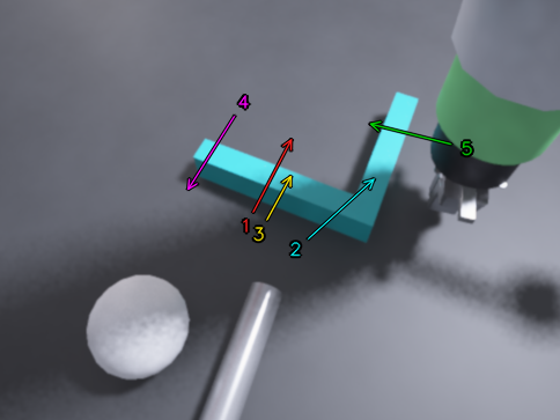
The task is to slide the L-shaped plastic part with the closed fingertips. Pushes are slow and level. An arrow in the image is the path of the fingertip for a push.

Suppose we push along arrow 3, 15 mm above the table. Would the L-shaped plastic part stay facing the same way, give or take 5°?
No
